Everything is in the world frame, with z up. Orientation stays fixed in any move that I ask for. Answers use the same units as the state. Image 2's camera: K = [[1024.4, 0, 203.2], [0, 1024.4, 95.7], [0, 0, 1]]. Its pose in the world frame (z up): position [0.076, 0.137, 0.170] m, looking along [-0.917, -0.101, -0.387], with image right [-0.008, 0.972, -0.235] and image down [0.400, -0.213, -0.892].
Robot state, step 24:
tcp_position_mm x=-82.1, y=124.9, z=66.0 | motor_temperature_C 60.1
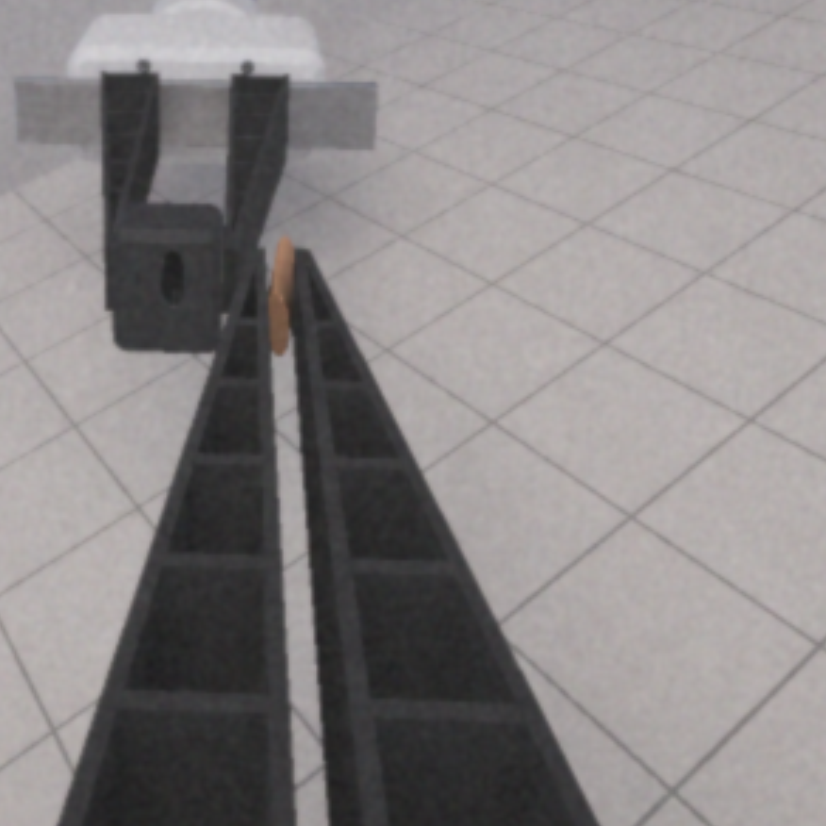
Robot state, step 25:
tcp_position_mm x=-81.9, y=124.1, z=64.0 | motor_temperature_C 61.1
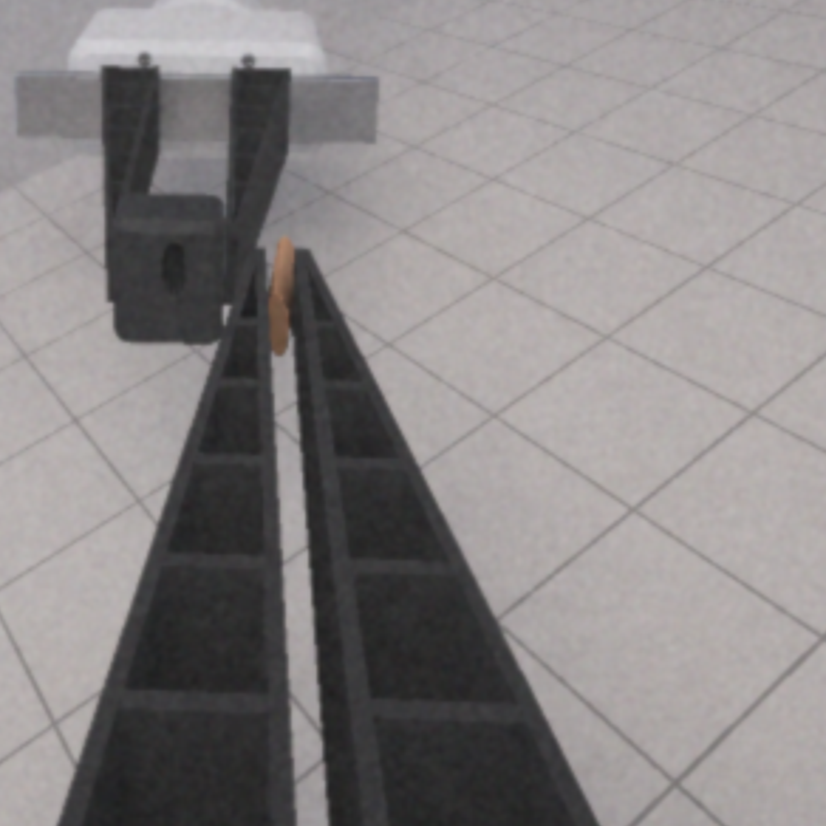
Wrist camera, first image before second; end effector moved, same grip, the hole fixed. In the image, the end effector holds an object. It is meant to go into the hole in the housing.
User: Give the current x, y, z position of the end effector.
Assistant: x=-81.9, y=124.1, z=64.0
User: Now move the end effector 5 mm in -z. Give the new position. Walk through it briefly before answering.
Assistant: Now at x=-81.9, y=124.1, z=64.0
Move by x=0.0, y=0.0, z=-5.0
x: -81.9 + 0.0 = -81.9
y: 124.1 + 0.0 = 124.1
z: 64.0 - 5.0 = 59.0
Answer: x=-81.9, y=124.1, z=59.0
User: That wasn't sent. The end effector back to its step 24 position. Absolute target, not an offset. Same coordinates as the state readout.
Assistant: x=-82.1, y=124.9, z=66.0
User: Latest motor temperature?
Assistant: 61.1 C
